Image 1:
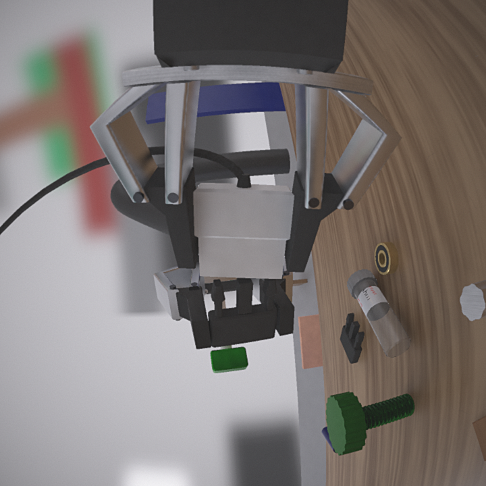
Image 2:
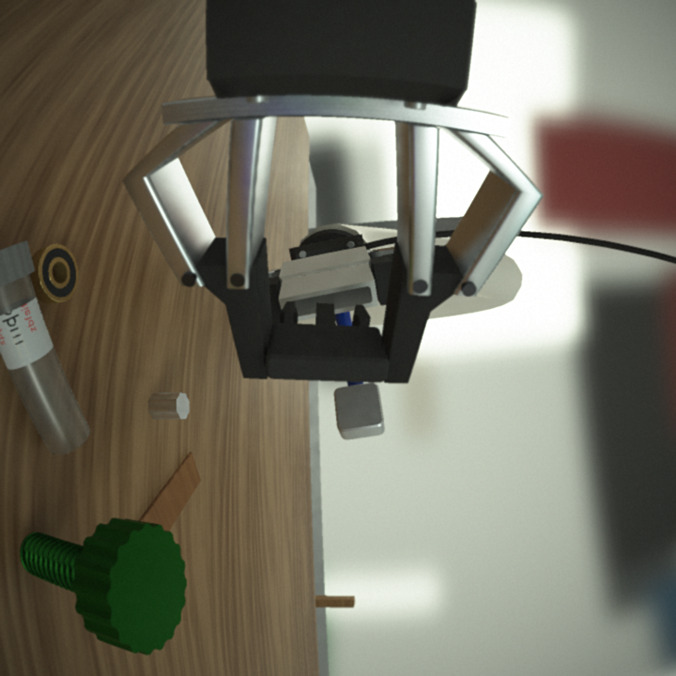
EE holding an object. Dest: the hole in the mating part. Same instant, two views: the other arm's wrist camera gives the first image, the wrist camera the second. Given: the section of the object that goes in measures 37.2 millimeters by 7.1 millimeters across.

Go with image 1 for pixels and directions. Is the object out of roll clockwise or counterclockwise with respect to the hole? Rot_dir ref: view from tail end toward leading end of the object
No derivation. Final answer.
clockwise
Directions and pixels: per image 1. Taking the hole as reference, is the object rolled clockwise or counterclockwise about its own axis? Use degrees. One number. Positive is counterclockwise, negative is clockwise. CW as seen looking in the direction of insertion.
-15
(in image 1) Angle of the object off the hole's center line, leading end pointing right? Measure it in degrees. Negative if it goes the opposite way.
0
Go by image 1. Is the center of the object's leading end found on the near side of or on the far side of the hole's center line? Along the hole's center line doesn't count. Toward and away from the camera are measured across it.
near side
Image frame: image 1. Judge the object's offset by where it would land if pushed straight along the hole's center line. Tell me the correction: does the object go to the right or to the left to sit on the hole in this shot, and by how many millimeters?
To the left, 2 millimeters
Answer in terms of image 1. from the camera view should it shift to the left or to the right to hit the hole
to the left
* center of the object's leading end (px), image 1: [244, 279]
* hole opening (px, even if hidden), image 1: [241, 271]
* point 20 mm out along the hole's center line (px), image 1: [240, 301]
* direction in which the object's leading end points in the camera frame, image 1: [0.03, -0.91, -0.41]
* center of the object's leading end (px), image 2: [324, 310]
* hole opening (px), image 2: [328, 302]
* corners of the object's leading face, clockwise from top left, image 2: [286, 301], [363, 304], [362, 319], [285, 315]
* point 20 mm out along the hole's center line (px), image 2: [330, 324]
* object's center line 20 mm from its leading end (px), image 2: [325, 333]
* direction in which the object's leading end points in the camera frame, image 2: [-0.05, -0.51, 0.86]
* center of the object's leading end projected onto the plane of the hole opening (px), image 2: [324, 305]
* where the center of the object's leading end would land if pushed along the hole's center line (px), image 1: [245, 273]
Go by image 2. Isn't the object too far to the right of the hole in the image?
No
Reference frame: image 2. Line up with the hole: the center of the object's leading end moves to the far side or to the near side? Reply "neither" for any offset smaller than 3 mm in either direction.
neither
